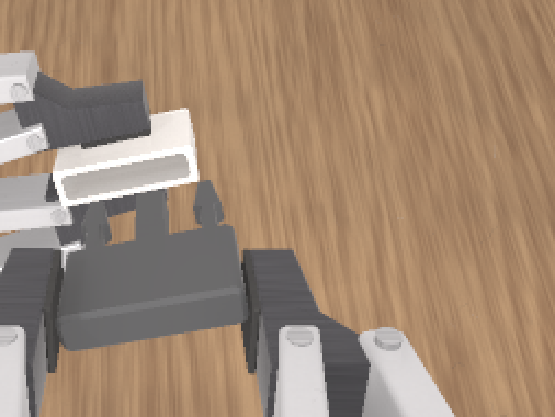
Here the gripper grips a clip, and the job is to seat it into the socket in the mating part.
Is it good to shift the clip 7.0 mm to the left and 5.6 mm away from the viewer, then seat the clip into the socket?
Yes. It's already straight, so go ahead.
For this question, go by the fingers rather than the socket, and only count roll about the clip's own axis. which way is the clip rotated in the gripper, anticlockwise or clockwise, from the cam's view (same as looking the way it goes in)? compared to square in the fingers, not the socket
anticlockwise
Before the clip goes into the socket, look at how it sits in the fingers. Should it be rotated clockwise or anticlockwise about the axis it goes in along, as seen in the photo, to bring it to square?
It should be rotated clockwise.
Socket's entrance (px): (125, 176)
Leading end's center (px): (152, 201)
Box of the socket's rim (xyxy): [59, 152, 191, 201]
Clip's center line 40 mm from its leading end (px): (151, 305)
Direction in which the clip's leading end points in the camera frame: [-0.01, -0.46, 0.89]
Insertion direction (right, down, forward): [-0.01, -0.46, 0.89]
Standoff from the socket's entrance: 21.7 mm
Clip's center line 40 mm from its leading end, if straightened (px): (151, 305)
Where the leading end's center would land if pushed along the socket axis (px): (152, 159)
